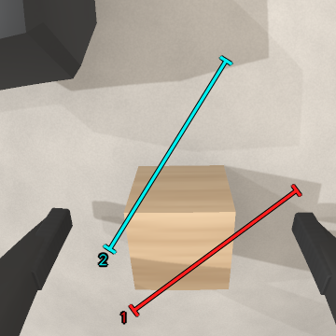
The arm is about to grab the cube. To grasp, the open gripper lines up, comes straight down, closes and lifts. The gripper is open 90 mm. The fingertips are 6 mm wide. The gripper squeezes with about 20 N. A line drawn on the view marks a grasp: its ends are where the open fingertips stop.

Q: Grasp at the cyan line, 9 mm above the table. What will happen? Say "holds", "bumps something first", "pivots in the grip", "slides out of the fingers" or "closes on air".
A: slides out of the fingers
